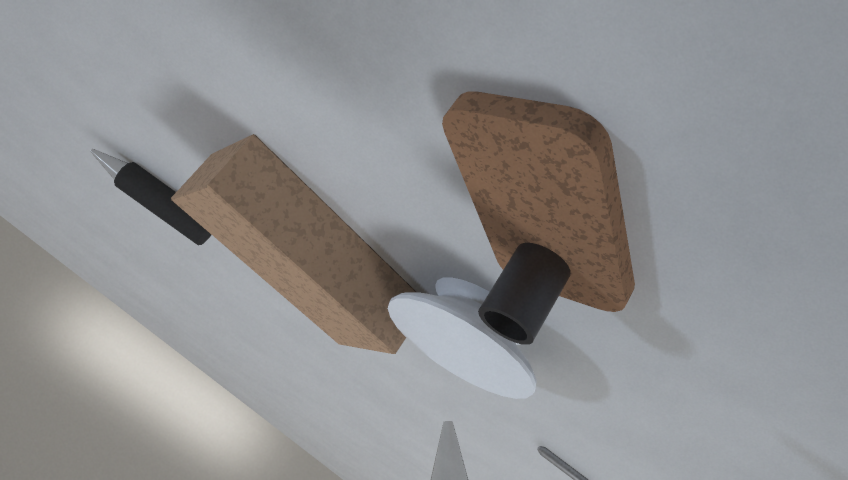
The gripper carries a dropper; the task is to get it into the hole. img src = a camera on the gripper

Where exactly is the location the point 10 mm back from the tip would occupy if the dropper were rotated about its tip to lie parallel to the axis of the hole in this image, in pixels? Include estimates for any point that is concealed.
(424, 462)

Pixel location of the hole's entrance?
(505, 326)

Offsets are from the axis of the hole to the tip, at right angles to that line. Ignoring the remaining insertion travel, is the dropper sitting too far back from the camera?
No.

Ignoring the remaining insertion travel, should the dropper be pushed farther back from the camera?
Yes.

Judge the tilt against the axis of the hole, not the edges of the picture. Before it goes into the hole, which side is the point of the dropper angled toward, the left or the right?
It's angled toward the left.

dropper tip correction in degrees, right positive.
31

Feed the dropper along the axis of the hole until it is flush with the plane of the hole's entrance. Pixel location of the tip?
(506, 324)

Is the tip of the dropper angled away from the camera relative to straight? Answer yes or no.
yes

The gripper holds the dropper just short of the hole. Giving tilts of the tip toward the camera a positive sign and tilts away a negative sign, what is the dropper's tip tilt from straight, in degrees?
-7°

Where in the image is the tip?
(448, 422)

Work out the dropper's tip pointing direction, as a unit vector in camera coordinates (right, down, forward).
[0.00, -0.86, 0.52]

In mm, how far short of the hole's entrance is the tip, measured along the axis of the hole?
26.9 mm

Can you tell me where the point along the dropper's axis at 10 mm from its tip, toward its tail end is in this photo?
(449, 468)
